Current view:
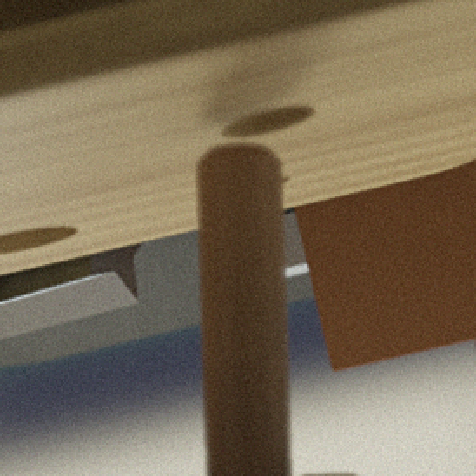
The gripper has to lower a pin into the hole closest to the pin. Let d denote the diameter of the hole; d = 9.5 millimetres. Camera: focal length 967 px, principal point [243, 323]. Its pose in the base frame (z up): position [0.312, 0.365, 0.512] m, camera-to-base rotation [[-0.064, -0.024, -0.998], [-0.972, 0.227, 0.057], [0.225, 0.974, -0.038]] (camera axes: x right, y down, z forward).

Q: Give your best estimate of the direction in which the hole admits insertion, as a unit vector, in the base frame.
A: [0.00, 0.00, -1.00]
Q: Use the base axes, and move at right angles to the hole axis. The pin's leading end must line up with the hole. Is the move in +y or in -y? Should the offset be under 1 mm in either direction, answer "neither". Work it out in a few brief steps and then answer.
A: Move right ≈ 3.4 mm, along [0.00, -1.00, 0.00]
Move away from the camera ≈ 3.0 mm, along [-1.00, 0.00, 0.00]
y: 3.4 × -1.0 + 3.0 × 0.0 = -3.4 mm
=> -y
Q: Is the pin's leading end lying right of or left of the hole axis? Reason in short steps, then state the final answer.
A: Leading end at [238, 150], hole at [268, 122]
Gap along the axis ≈ 2.6 mm
Pushed straight in, it lands at [232, 123]
Its miss has a component of 35.0 px left
Scale that way ≈ 10.43 px/mm
Offset = 35.0 / 10.43 = 3.4 mm
=> Left
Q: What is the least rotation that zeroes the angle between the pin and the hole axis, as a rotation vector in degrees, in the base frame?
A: [11, -1, 0]
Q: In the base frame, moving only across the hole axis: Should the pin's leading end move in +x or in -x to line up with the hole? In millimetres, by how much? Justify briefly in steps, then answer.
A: Move right ≈ 3.4 mm, along [0.00, -1.00, 0.00]
Move away from the camera ≈ 3.0 mm, along [-1.00, 0.00, 0.00]
x: 3.4 × 0.0 + 3.0 × -1.0 = -3.0 mm
=> 3.0 mm -x
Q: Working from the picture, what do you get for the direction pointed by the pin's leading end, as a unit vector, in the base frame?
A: [-0.03, -0.19, -0.98]
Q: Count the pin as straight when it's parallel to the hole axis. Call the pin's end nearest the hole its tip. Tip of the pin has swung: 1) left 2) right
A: 2
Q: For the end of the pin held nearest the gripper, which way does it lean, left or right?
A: left
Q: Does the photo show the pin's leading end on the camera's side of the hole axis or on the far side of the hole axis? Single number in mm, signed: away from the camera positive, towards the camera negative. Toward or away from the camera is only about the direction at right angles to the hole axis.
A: -3.0
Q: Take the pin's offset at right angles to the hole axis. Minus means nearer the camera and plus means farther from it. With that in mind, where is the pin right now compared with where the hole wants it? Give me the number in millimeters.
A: -3.0 mm
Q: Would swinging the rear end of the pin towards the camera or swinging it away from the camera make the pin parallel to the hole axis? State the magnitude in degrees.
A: 1 degree away
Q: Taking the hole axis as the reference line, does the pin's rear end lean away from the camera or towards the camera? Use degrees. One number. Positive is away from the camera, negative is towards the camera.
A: -1
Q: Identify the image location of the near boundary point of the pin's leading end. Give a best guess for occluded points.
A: [236, 142]
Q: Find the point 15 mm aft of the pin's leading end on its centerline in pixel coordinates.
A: [243, 308]
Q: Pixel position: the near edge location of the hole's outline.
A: [266, 110]
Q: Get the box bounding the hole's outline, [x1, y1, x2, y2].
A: [220, 105, 315, 137]
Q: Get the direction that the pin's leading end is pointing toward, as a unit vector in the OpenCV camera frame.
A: [-0.03, -1.00, 0.05]
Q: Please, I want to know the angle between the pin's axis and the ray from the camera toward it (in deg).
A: 77
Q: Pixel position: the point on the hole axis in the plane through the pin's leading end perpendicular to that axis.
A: [274, 148]
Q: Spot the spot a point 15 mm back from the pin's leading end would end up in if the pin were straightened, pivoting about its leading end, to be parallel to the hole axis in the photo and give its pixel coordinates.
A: [274, 304]
